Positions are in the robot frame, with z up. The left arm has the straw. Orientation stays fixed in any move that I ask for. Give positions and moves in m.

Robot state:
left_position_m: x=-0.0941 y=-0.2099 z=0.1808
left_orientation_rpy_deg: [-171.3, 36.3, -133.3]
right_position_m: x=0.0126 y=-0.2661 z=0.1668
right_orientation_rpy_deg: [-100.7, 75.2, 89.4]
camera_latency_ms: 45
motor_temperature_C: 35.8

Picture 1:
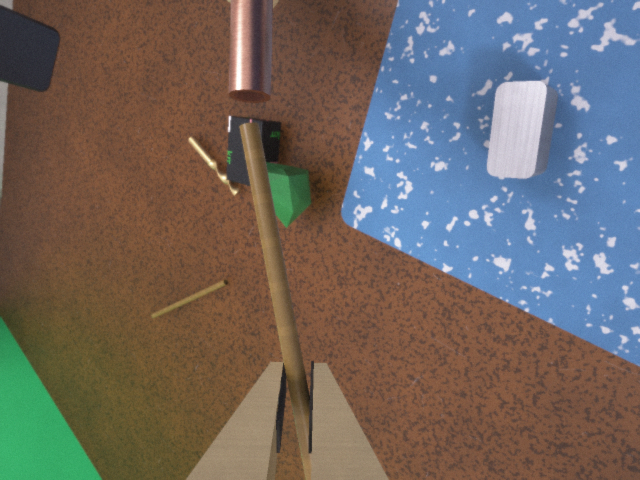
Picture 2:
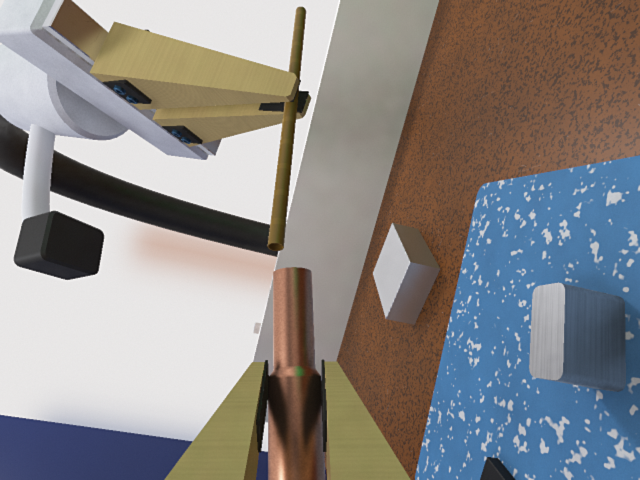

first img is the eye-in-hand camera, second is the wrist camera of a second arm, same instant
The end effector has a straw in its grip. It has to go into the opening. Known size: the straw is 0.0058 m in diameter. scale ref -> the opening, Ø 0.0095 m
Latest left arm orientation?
[-171.3, 36.3, -133.3]

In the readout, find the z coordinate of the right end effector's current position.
0.1668 m

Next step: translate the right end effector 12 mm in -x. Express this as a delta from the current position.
x=-0.0120 y=0.0000 z=0.0000
